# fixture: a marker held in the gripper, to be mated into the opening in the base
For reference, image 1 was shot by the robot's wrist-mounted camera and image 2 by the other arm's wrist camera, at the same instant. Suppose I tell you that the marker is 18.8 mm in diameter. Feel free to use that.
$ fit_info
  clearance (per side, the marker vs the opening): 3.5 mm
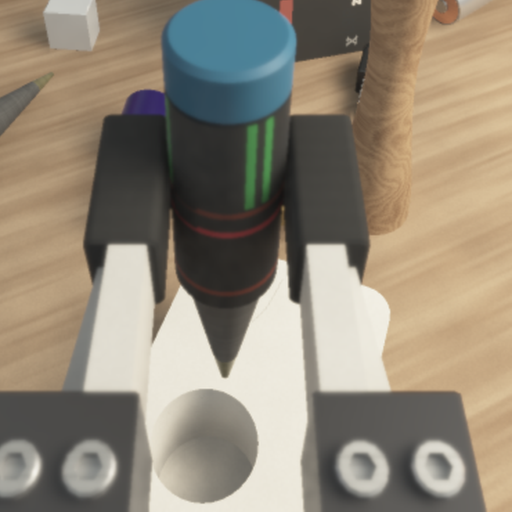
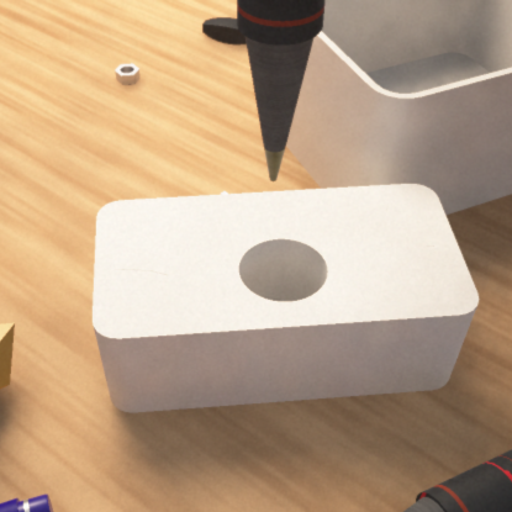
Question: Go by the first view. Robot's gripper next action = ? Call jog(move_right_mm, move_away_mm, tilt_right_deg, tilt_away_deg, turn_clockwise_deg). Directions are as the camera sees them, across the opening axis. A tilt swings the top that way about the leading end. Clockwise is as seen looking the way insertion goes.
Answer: jog(-5.4, -1.5, -1, 0, 0)
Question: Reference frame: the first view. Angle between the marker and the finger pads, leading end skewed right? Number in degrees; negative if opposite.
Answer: -1
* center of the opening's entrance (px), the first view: (204, 442)
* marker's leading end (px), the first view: (225, 374)
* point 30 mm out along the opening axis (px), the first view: (200, 380)
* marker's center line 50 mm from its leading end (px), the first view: (226, 232)
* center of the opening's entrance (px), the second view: (283, 269)
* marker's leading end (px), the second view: (273, 179)
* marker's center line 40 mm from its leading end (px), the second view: (279, 29)
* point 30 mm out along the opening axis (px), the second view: (289, 185)
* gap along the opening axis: 29.0 mm
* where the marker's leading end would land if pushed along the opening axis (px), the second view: (269, 259)
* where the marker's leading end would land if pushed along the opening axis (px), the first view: (226, 434)
